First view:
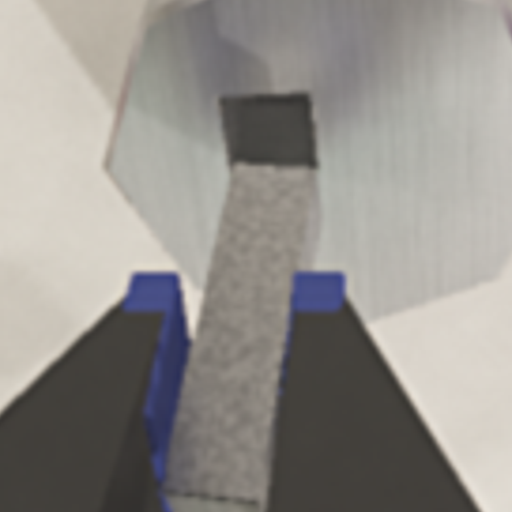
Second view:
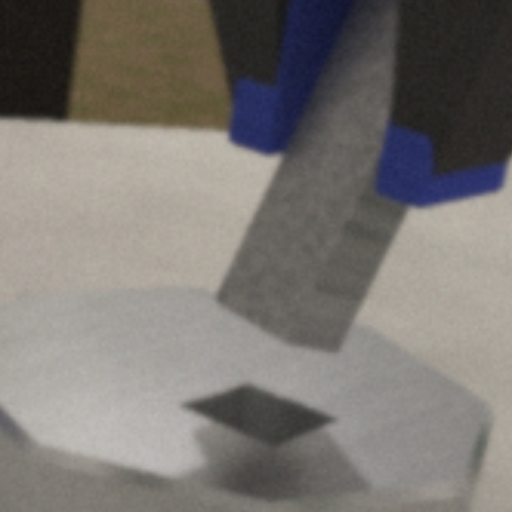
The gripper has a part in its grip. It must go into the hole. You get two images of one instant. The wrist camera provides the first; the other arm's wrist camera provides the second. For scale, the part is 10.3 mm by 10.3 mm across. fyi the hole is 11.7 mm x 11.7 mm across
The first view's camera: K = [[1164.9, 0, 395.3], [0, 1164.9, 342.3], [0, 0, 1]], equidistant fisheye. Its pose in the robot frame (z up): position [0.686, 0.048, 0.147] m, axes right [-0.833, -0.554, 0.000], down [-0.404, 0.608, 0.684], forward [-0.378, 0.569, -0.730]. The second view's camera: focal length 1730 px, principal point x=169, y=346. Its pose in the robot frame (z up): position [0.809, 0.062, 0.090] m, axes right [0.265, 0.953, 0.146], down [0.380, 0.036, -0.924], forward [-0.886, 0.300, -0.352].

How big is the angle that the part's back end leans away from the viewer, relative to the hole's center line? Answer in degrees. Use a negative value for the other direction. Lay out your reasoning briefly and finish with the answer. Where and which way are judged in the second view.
If it were straight, the part would be seen about 71° from end-on
It's seen about 82° from end-on
Its back end leans 82 - 71 = 11° away from the viewer, so its tip points toward the viewer
Answer: 11
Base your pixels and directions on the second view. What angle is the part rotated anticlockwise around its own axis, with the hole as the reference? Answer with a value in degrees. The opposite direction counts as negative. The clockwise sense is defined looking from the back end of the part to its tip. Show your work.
Across its tip, its midline runs from x=239, y=307 to x=313, y=350
Matched to the hole, that would run from x=238, y=307 to x=314, y=350
So it's rolled about 2° clockwise
Answer: -2
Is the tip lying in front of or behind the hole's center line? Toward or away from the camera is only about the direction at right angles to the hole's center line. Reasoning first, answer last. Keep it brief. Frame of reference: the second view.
The second view: tip at x=275, y=328, hole at x=259, y=412
The first view: tip at x=279, y=190, hole at x=268, y=134
Let g be the gap along the axis, d the offset away from the second view's camera, and s the offset to the right in the second view
s ≈ 0.1 mm
In the second view it looks 9.0 mm out along the axis: 0.93 g + 0.38 d = 9.0
In the first view it looks 2.4 mm across the axis (right is positive): 0.71 d - 0.7 s = 2.4
Solving: g = 8.3 mm, d = 3.5 mm
Answer: behind
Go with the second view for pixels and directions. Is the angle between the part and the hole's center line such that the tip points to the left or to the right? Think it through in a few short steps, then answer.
Tip at x=275, y=328
20 mm back along its center line: x=359, y=154
If it were straight, that would be at x=309, y=144
The difference has a component of 52.0 px to the right
At about 9.89 px/mm, that's 52.0 / 9.89 = 5.3 mm
Its back end leans asin(5.3 / 20) = 15° that way, so its tip points to the left
Answer: left
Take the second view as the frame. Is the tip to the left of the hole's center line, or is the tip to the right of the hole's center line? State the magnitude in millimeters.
right, 0.1 mm
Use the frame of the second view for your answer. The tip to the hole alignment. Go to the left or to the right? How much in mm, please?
left, 0.1 mm
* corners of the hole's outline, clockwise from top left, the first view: x=217, y=97, x=310, y=93, x=318, y=169, x=229, y=173
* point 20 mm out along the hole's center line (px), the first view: x=253, y=229
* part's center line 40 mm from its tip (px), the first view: x=220, y=490
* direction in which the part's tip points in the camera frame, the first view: [0.11, -0.87, 0.48]
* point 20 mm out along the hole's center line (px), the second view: x=292, y=231
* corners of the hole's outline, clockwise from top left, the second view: x=181, y=405, x=247, y=381, x=336, y=419, x=272, y=446
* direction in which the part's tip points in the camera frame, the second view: [-0.42, 0.89, 0.17]
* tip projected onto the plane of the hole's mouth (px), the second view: x=262, y=400
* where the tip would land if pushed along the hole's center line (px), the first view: x=284, y=153
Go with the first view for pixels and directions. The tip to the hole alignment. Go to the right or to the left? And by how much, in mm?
left, 2.4 mm
